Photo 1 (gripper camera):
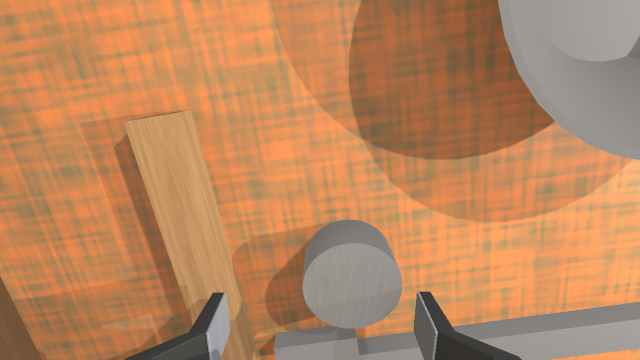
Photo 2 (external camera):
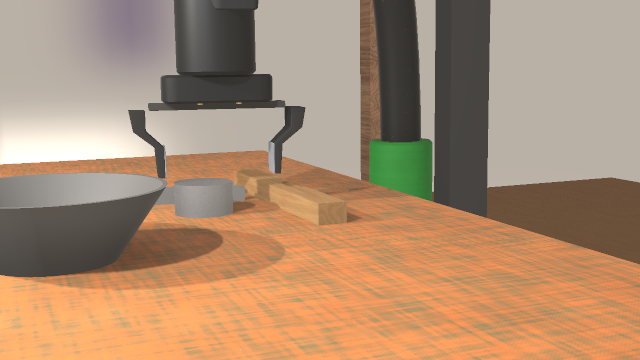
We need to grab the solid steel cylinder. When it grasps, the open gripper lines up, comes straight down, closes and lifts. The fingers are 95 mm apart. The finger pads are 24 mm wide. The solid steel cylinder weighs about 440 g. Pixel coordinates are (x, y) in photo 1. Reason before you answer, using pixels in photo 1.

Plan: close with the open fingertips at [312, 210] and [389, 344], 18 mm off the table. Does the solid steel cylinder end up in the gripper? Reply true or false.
Way in: clear.
The fingers overlap it by 10 mm from their tips.
Width at the pads: 51 mm
Once gripped, the pads press on it head-on.
Weight: about 440 g
Center of mass: [350, 272], 0 mm horizontally from the middle of where it's gripped
The pads can hold that.
Answer: true
